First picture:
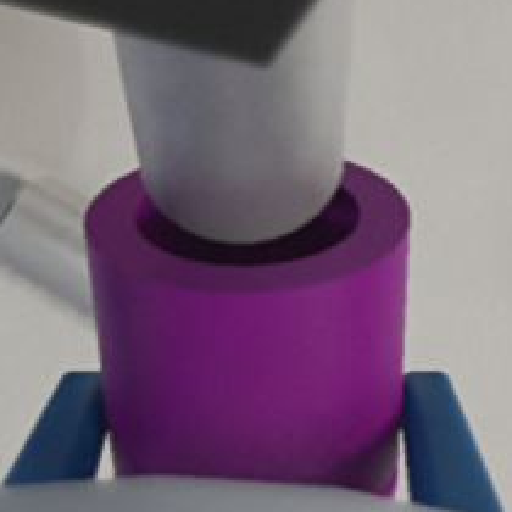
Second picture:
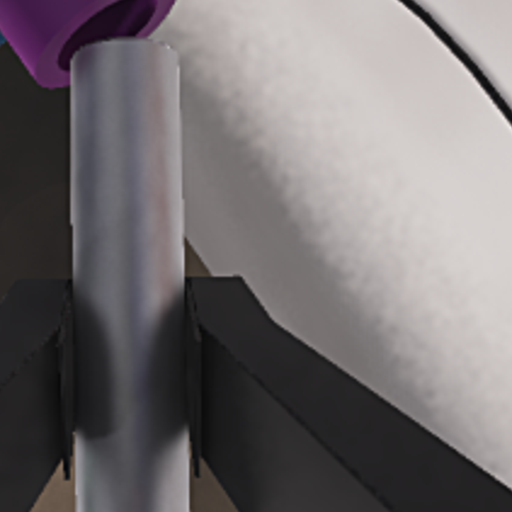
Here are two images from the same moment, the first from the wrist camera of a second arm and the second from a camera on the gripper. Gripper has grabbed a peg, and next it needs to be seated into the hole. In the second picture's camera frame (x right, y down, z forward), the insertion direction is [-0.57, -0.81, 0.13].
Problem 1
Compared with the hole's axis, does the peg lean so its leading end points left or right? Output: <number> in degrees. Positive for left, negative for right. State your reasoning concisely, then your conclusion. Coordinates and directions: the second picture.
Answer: Leading end at (125, 54)
50 mm back along its center line: (130, 369)
If it were straight, that would be at (310, 310)
The difference has a component of 180.0 px left
At about 6.63 px/mm, that's 180.0 / 6.63 = 27.1 mm
Its rear end leans asin(27.1 / 50) = 33° that way, so its leading end points right
Final answer: -33
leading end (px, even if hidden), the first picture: (241, 158)
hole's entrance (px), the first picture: (248, 212)
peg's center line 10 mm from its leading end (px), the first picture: (237, 85)
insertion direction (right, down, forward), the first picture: [0.00, 0.82, 0.57]
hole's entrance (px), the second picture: (107, 32)
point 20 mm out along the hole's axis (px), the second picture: (178, 128)
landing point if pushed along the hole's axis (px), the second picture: (108, 31)
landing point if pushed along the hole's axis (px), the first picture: (243, 212)
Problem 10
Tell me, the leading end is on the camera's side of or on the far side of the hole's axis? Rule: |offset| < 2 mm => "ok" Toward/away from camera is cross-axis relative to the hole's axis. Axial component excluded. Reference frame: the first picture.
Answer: ok
